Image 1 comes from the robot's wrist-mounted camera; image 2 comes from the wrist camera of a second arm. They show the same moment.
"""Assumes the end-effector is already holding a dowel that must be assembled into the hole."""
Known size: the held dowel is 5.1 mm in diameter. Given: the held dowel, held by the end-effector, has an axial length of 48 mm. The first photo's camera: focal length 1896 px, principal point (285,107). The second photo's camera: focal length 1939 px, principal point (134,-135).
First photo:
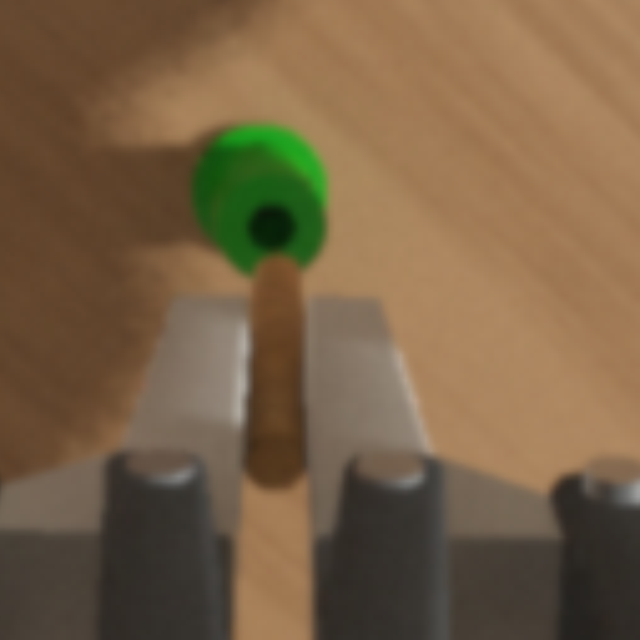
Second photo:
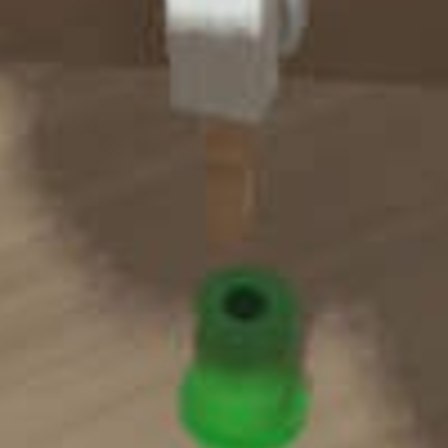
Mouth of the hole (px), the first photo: (271,227)
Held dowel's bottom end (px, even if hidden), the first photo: (278,278)
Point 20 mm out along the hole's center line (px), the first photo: (287,274)
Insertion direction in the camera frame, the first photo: [-0.09, -0.17, 0.98]
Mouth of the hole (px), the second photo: (245,303)
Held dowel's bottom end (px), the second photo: (227,232)
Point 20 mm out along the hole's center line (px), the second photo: (250,189)
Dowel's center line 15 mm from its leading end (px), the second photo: (227,132)
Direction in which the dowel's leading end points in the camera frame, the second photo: [0.02, 0.84, 0.54]
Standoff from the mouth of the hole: 12 mm
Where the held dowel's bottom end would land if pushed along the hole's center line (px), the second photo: (225,296)
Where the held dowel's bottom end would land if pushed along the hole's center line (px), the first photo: (269,250)
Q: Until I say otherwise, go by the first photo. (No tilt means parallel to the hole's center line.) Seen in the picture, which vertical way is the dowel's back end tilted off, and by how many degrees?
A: Down, 3°
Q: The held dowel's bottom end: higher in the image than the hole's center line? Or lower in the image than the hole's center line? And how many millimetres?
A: Lower, 3 mm
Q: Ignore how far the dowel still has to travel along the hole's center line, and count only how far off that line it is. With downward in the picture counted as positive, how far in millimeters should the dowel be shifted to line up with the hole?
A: -3 mm
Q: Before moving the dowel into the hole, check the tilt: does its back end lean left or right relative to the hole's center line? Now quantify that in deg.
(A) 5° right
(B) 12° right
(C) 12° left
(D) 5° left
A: D
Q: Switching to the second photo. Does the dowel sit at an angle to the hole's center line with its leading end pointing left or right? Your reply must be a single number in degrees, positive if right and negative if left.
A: 1
